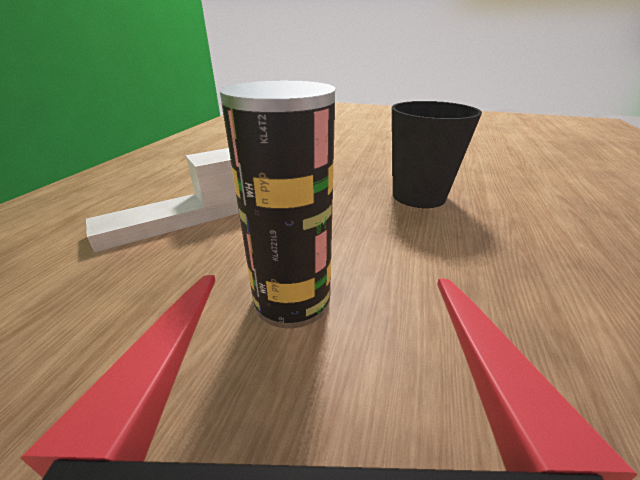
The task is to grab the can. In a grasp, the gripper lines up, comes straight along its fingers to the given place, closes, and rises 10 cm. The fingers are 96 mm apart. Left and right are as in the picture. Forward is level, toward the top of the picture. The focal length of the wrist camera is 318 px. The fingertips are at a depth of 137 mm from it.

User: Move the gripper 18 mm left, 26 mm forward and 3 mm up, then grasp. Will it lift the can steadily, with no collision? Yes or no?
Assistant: No

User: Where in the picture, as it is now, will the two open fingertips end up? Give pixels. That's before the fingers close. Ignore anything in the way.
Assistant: (191, 238) and (385, 240)

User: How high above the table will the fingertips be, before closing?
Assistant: 70 mm
